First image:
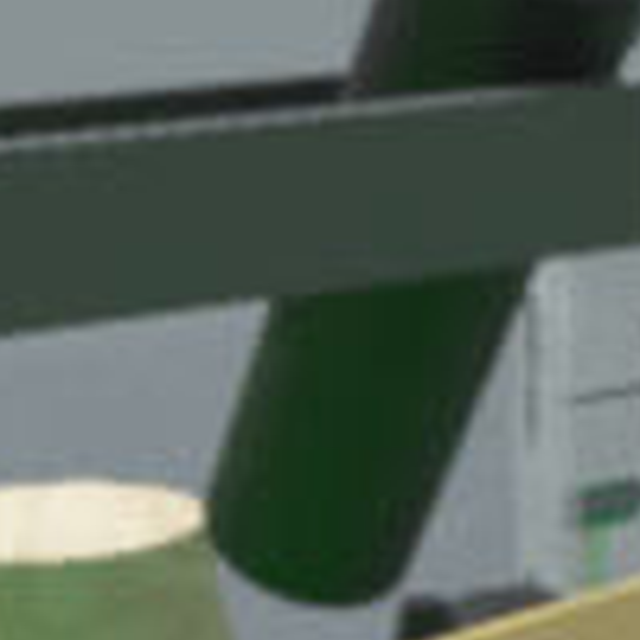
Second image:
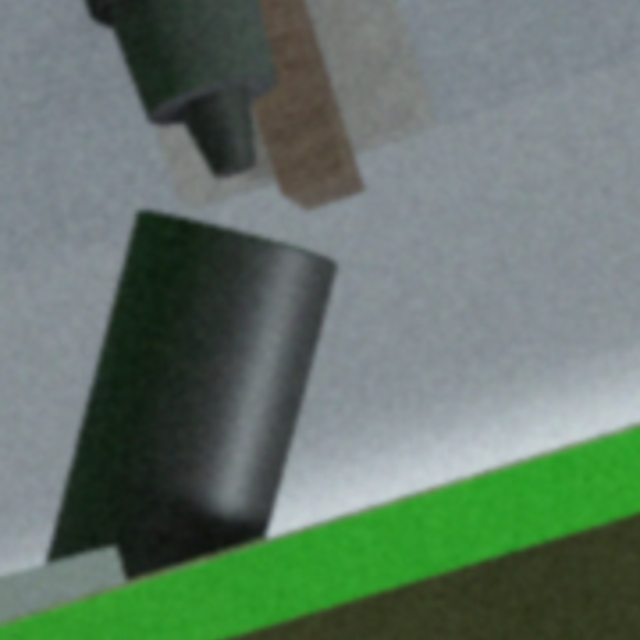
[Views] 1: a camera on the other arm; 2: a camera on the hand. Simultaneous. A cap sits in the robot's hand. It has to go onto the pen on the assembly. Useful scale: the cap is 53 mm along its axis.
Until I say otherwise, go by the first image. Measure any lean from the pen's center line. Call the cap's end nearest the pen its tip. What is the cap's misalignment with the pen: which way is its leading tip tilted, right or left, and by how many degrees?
Left, 18 degrees

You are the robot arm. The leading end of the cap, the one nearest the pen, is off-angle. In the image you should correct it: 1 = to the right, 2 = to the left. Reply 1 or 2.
1

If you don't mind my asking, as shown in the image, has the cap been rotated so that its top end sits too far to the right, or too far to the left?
Its top end sits 18° too far to the right.

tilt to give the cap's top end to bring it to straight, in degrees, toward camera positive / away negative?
-27°

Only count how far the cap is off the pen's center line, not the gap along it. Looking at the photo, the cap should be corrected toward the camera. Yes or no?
No

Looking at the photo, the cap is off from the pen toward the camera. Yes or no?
Yes

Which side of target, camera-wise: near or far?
Near.

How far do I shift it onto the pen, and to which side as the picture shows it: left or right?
9.1 mm to the right

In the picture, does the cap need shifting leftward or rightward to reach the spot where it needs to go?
It needs shifting rightward.

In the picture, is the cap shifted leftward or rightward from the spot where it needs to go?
It's shifted leftward.
